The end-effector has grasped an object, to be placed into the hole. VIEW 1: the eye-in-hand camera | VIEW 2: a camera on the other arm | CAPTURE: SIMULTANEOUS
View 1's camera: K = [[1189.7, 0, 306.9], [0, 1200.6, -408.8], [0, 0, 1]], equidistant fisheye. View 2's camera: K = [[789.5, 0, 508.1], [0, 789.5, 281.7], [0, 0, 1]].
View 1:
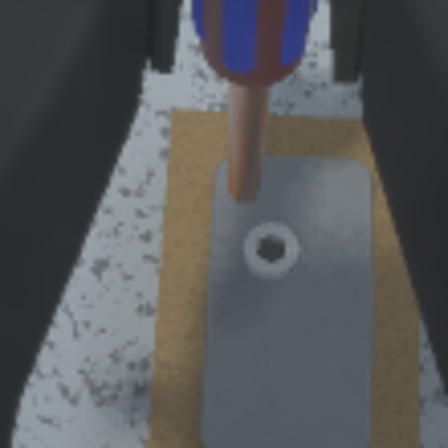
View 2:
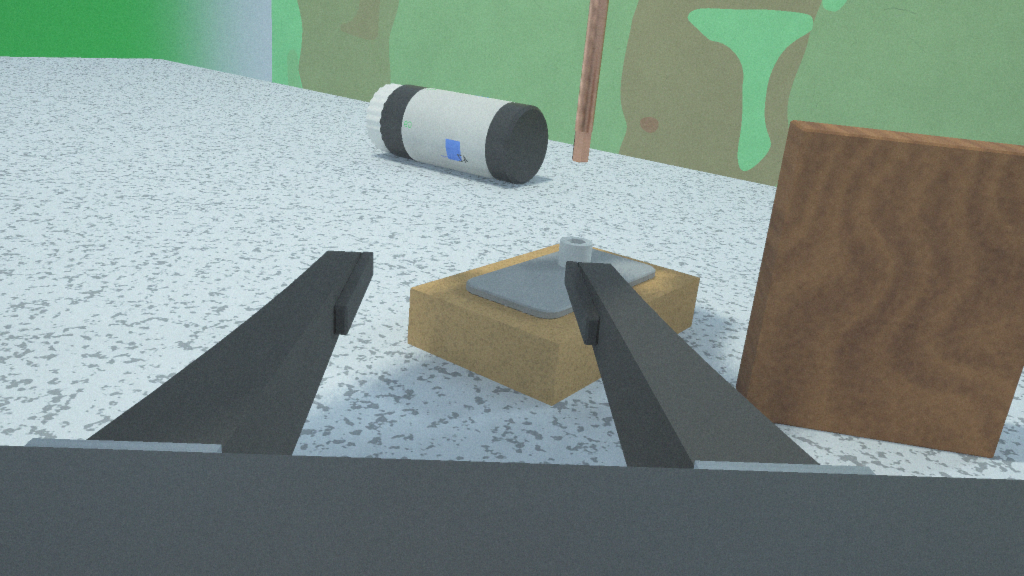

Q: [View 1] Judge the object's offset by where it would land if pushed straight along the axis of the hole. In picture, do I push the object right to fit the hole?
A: Yes

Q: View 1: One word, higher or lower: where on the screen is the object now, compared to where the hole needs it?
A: higher

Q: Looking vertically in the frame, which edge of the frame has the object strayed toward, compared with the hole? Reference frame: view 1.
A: The top edge

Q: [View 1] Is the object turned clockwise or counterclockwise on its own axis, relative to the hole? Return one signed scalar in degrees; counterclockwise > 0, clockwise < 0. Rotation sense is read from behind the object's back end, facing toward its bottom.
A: -23

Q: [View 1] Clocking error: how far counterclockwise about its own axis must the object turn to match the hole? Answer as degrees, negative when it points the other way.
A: 23

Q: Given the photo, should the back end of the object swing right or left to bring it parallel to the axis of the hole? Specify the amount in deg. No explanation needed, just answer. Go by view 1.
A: 0°

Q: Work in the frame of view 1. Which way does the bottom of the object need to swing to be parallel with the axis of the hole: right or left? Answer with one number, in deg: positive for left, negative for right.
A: 0
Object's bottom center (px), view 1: (243, 190)
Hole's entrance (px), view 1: (271, 248)
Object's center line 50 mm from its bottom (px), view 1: (248, 110)
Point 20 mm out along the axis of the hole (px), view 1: (275, 228)
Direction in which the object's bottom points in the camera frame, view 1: [-0.06, 0.67, 0.74]
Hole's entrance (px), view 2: (576, 241)
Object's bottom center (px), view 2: (579, 161)
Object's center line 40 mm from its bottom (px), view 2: (595, 35)
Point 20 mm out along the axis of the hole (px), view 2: (583, 181)
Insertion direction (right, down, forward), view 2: [-0.09, 0.94, 0.32]
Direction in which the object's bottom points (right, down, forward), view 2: [-0.09, 0.94, 0.32]
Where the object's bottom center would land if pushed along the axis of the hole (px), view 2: (570, 234)
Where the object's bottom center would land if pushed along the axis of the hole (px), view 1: (242, 218)
